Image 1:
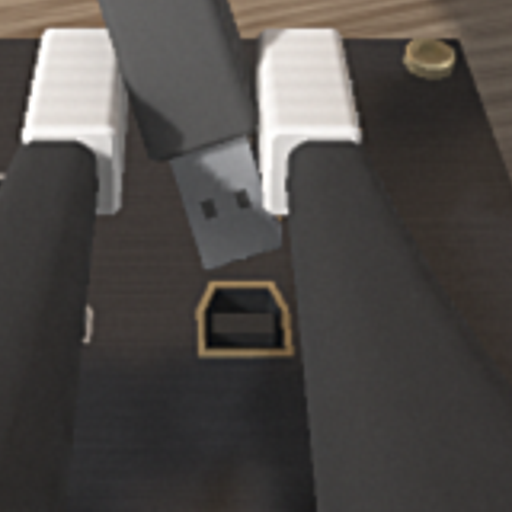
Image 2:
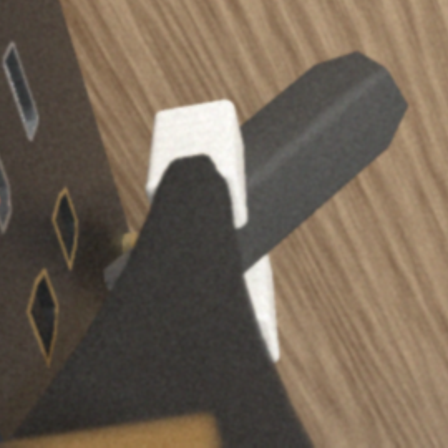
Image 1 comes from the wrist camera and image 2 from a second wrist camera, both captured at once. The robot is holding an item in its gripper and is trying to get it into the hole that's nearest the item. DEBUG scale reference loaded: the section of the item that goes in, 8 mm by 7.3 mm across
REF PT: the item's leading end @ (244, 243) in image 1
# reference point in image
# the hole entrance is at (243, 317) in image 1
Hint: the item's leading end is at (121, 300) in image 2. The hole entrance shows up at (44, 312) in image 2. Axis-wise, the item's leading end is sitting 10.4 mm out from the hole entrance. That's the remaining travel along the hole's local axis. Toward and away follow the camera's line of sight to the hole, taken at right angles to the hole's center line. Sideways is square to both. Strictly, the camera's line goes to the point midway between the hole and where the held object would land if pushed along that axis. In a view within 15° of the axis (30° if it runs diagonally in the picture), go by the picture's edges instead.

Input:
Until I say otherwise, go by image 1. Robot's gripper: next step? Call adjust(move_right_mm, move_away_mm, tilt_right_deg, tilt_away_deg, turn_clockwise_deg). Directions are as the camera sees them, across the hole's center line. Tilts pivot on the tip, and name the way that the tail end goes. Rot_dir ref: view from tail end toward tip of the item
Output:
adjust(0.0, 0.0, 20, -24, 0)
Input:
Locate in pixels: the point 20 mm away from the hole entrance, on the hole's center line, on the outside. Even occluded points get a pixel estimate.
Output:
(247, 171)
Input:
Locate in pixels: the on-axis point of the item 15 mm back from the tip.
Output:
(198, 102)
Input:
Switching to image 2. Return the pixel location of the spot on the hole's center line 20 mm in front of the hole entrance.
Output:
(193, 289)
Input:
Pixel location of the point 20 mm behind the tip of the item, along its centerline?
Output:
(239, 199)
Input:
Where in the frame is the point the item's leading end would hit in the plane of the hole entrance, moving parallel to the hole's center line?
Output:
(44, 312)
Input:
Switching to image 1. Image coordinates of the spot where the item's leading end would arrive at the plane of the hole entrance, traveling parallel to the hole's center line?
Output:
(243, 317)
